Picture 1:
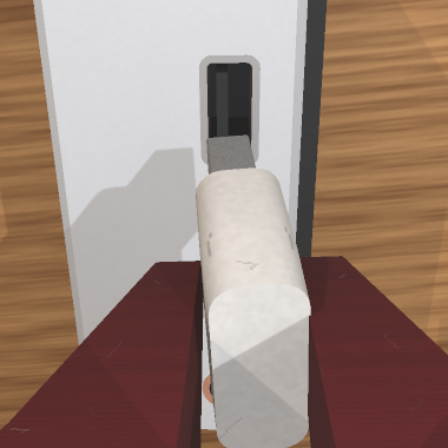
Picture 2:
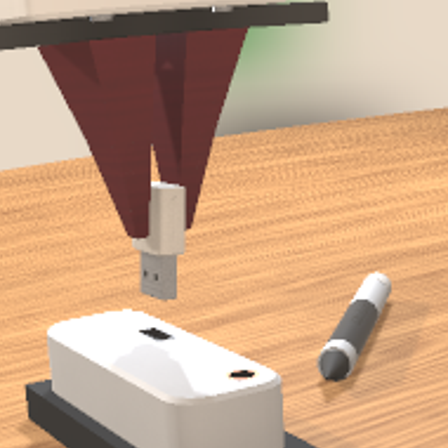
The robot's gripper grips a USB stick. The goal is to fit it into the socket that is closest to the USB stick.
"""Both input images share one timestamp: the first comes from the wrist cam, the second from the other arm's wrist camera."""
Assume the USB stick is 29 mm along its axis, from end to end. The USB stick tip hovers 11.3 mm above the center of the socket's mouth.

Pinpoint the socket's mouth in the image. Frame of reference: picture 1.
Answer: [229, 112]

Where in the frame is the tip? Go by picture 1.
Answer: [229, 184]

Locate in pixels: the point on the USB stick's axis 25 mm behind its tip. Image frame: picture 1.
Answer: [255, 336]

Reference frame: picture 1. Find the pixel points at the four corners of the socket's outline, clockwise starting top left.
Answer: [206, 62], [252, 62], [251, 159], [208, 159]

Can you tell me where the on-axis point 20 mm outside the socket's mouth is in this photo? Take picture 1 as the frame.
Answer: [229, 201]

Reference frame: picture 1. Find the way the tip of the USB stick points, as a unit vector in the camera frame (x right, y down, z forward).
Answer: [-0.06, -0.52, 0.85]

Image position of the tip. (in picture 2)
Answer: [158, 295]

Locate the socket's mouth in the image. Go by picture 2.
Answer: [156, 334]

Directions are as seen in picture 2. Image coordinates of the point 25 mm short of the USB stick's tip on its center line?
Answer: [158, 201]

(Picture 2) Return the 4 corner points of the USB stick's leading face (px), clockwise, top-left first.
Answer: [140, 292], [154, 291], [177, 299], [162, 300]

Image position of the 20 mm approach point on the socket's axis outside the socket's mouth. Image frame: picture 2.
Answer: [150, 261]

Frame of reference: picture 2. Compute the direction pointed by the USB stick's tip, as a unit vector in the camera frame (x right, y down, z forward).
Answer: [0.00, 0.96, 0.28]

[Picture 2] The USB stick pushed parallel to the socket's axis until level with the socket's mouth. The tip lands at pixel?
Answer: [161, 337]

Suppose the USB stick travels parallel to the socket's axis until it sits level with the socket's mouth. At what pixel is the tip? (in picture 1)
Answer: [229, 136]

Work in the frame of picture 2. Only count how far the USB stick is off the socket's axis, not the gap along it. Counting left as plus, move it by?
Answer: 1 mm

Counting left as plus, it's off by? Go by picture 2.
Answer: -1 mm

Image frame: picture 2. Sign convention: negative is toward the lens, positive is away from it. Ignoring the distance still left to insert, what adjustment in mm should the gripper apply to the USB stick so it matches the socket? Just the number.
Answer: 3

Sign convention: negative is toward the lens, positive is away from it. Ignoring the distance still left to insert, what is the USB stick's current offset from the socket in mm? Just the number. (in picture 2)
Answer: -3

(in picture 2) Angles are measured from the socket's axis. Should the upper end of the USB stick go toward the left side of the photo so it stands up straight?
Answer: Yes

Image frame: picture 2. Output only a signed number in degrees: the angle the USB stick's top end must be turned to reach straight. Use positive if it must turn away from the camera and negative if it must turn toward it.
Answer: -2
